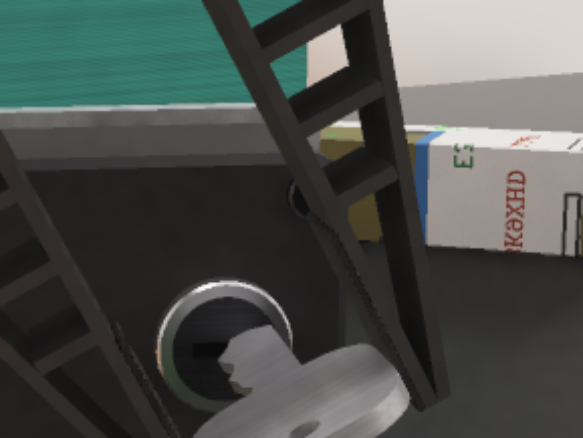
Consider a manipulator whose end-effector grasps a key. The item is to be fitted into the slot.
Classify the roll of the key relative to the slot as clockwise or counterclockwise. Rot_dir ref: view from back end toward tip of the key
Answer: Counterclockwise
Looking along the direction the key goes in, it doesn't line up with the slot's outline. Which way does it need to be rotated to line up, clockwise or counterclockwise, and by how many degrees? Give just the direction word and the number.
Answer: clockwise 27.5
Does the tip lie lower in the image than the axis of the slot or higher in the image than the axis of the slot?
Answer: Higher
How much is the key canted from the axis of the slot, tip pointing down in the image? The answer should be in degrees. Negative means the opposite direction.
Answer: 0.8
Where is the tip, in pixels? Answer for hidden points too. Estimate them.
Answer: (241, 340)
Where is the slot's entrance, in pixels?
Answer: (225, 349)
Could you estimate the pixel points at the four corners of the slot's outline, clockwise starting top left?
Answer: (192, 343), (258, 340), (258, 355), (192, 358)
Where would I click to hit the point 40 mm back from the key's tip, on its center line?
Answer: (298, 425)
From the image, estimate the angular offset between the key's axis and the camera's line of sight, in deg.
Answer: 17.0 deg
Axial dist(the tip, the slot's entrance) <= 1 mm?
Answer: Yes
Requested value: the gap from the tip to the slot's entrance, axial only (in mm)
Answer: 0.2 mm
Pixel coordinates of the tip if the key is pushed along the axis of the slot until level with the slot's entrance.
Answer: (241, 340)
